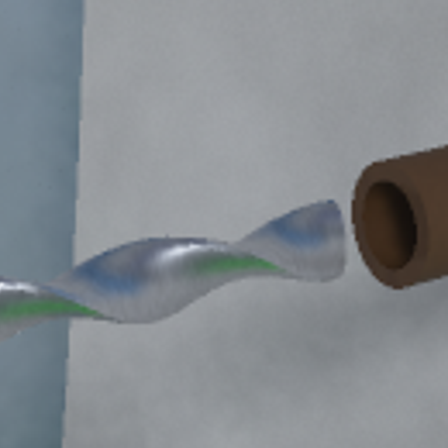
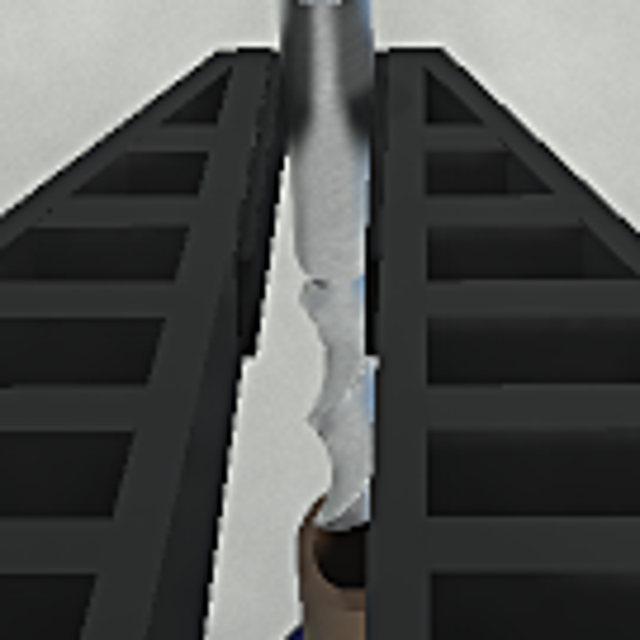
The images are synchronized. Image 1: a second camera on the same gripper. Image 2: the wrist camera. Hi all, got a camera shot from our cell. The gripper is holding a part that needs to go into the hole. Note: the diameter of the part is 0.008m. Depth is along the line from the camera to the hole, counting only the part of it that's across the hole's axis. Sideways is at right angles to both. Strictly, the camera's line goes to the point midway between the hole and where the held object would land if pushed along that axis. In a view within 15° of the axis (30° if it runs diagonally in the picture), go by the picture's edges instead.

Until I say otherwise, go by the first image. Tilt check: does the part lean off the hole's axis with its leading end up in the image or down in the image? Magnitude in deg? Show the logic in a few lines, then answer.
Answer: Leading end at (336, 238)
30 mm back along its center line: (63, 298)
If it were straight, that would be at (63, 298)
The difference has a component of 0.0 px down in the image
At about 10.84 px/mm, that's 0.0 / 10.84 = 0.0 mm
Its back end leans asin(0.0 / 30) = 0° that way
Answer: 0 degrees
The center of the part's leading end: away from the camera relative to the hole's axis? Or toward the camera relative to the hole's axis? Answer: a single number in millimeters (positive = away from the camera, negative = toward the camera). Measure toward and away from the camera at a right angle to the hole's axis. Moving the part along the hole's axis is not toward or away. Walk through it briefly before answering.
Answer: The first image: leading end at (336, 238), hole at (389, 225)
The second image: leading end at (349, 510), hole at (354, 545)
Let g be the gap along the axis, d the offset away from the first image's camera, and s the offset downward in the first image
s ≈ 0.1 mm
In the first image it looks 5.4 mm out along the axis: 0.82 g + 0.58 d = 5.4
In the second image it looks -0.4 mm across the axis (right is positive): -0.5 d - 0.87 s = -0.4
Solving: g = 6.1 mm, d = 0.6 mm
Answer: 0.6
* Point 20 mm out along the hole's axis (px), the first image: (220, 265)
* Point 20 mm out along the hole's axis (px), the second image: (350, 443)
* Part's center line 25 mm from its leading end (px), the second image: (343, 375)
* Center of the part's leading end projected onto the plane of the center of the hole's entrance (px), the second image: (351, 540)
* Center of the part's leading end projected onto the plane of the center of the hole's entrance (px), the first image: (385, 226)
